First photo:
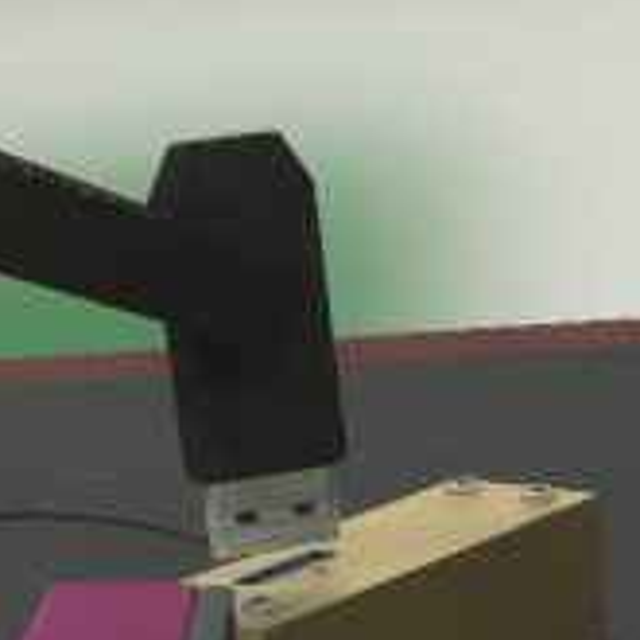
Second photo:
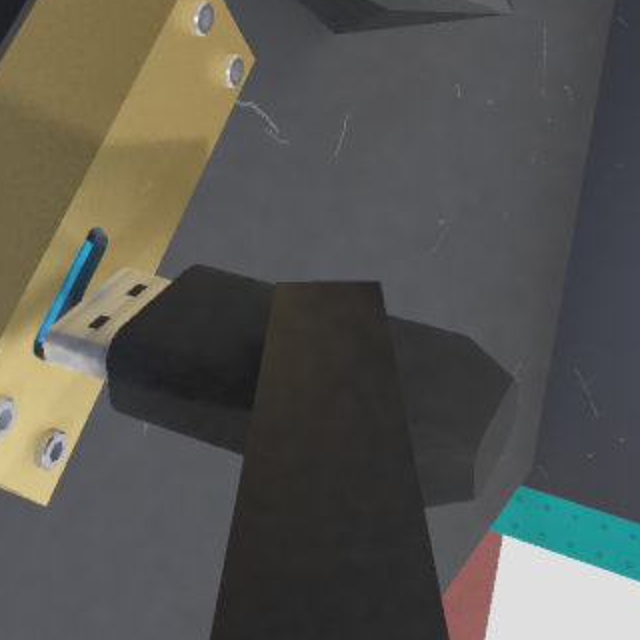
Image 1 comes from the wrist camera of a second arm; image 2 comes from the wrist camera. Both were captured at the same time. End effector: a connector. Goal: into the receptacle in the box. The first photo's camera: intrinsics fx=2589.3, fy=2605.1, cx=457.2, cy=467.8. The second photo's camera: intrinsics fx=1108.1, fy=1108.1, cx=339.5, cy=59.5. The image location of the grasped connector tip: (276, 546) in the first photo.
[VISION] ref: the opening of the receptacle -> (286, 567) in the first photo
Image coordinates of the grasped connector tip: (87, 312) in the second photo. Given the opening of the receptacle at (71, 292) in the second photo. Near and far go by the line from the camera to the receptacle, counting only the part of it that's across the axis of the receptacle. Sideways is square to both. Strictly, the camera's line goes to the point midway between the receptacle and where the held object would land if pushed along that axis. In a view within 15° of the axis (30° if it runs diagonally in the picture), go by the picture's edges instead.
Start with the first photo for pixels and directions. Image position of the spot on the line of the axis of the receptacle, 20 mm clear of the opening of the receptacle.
(270, 405)

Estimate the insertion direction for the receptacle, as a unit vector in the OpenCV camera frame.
[0.08, 0.97, 0.23]

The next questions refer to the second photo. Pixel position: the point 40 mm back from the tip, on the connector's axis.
(411, 411)

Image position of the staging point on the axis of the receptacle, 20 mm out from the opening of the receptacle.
(221, 338)

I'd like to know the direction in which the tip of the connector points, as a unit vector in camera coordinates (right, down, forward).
[-0.90, -0.15, 0.42]

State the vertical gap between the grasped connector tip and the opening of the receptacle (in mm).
3.0 mm

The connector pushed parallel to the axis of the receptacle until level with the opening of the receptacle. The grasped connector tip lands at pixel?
(66, 305)

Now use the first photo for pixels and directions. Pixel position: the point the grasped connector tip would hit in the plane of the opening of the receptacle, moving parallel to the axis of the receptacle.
(279, 571)

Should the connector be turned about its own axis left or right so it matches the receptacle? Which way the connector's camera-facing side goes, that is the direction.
right

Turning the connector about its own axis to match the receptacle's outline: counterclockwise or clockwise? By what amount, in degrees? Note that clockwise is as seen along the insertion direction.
counterclockwise, 36.0 degrees

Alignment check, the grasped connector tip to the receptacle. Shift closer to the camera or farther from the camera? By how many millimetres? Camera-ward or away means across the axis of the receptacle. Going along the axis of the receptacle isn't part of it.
farther, 1.3 mm

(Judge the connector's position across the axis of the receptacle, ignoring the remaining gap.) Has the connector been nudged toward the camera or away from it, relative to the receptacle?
Toward it

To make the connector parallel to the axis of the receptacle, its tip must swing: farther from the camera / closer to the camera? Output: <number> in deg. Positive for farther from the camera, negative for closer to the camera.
1.4

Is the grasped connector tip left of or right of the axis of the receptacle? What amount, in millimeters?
left, 1.0 mm
